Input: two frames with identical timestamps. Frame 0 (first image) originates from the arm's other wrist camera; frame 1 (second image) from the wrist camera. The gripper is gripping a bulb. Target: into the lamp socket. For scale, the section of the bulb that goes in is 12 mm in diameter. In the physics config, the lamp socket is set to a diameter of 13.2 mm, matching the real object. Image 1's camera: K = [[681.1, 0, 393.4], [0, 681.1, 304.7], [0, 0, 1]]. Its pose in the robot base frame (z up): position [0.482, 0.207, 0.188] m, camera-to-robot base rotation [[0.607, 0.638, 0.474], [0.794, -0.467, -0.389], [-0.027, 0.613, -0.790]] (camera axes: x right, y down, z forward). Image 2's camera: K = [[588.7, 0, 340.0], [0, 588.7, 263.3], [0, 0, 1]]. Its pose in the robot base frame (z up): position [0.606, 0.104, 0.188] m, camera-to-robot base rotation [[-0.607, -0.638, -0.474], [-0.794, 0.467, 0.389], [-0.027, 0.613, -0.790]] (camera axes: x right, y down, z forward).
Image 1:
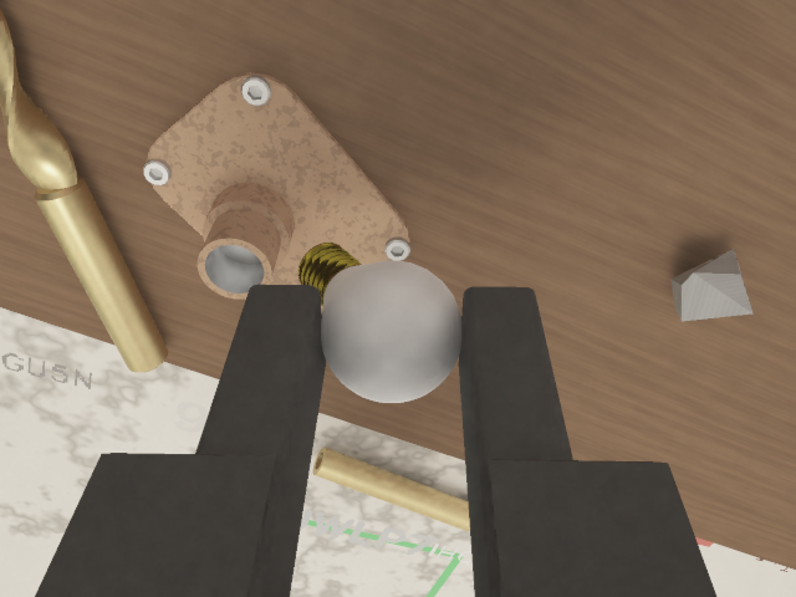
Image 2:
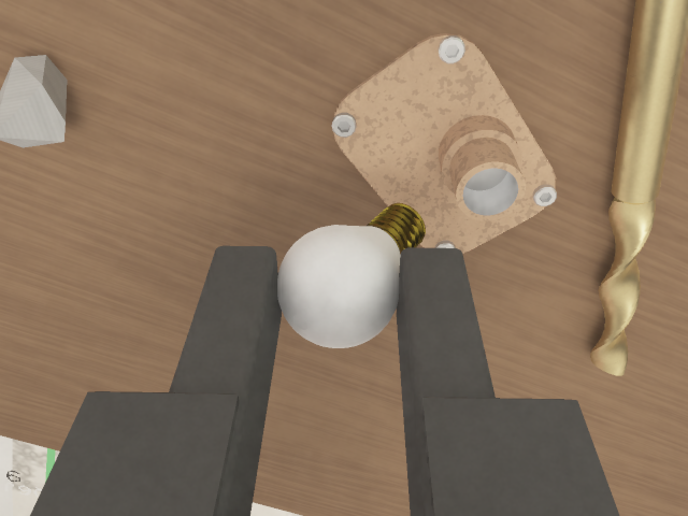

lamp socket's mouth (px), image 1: (234, 269)
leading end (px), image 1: (321, 266)
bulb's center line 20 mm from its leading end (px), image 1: (371, 312)
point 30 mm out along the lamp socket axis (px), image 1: (200, 360)
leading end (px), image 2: (405, 223)
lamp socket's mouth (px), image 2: (490, 192)
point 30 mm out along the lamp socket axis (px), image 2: (516, 269)
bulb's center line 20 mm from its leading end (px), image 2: (358, 268)
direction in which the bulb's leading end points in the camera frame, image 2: [0.59, -0.53, 0.61]
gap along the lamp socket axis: 6 mm
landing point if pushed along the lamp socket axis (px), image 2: (404, 210)
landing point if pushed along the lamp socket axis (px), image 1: (324, 251)

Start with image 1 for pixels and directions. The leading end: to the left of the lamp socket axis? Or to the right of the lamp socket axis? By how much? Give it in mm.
right, 18 mm

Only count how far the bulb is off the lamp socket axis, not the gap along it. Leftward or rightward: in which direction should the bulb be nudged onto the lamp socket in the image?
Leftward

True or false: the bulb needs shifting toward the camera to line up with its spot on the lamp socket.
False

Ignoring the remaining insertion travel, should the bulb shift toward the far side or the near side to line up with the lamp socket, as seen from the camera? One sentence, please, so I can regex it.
It should shift toward the far side.

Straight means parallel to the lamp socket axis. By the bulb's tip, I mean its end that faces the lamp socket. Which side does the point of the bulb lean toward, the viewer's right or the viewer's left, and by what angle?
The viewer's left, 31°

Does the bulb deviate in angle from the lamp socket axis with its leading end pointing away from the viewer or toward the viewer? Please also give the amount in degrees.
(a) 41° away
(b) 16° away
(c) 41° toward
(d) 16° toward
b

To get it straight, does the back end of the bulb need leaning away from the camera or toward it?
Away from the camera

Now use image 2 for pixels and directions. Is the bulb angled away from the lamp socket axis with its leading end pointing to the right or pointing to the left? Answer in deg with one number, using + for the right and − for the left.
34
